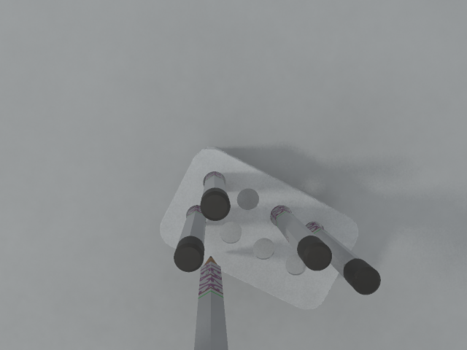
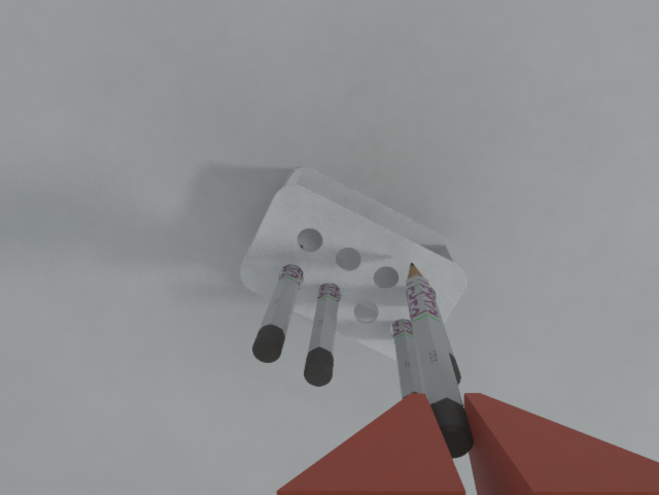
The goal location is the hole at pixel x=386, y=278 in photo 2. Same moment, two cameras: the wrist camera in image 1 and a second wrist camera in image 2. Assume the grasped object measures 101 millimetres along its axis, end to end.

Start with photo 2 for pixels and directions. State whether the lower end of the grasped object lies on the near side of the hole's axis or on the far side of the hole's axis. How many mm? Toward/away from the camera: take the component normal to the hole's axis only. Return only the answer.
near side, 7.0 mm
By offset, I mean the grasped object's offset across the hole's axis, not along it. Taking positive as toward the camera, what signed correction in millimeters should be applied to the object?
-7.0 mm
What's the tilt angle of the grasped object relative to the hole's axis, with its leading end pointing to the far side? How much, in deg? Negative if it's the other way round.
-1
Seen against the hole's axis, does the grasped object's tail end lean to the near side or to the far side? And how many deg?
far side, 1°
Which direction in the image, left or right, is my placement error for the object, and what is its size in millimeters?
Right, 11.1 mm
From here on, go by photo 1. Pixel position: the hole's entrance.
[231, 232]
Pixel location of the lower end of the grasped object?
[210, 257]
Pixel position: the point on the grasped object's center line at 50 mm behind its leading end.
[211, 303]
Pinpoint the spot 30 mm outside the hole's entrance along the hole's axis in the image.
[234, 252]
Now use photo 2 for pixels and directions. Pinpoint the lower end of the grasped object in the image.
[411, 263]
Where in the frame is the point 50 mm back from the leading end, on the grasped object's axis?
[425, 326]
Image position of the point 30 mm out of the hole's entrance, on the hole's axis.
[390, 310]
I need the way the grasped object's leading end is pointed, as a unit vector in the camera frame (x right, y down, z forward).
[0.06, -0.35, 0.94]
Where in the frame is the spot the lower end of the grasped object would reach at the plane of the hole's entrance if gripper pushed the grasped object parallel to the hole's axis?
[410, 257]
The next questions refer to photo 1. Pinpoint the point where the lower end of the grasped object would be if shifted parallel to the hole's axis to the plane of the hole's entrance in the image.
[210, 252]
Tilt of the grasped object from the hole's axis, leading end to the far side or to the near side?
far side
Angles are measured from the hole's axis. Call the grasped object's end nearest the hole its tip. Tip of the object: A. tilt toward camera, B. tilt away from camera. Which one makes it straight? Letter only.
A
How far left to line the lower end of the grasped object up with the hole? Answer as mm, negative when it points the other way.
-10.0
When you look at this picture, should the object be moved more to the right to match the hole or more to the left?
right
